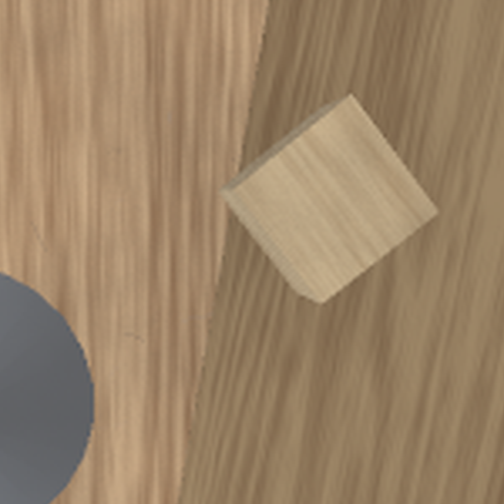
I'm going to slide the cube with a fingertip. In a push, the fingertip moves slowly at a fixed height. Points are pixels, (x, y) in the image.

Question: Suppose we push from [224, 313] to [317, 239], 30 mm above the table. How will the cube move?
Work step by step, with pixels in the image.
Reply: In the image, it goes mostly right.
The center of mass is at [321, 200]. Projected to the push's height, it's at [331, 200].
The push's line passes below the center of mass.
Pushing right, below the center of mass, turns it counterclockwise.
Answer: It slides, and turns counterclockwise by about 20° (seen from above).
